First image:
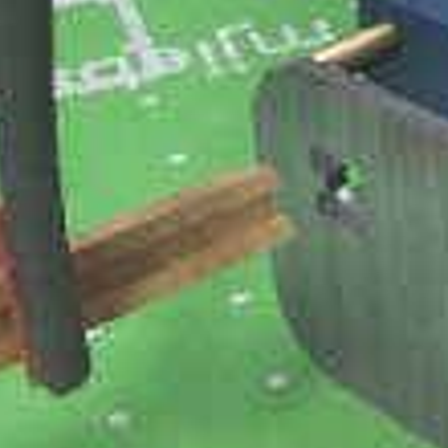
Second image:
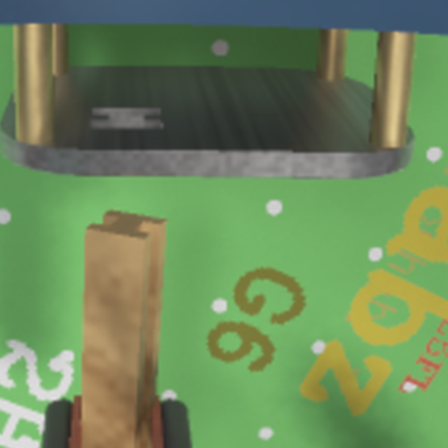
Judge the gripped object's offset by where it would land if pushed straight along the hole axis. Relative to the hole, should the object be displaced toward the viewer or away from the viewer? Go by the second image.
Away from the viewer

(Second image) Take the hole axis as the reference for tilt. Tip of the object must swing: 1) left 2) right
1
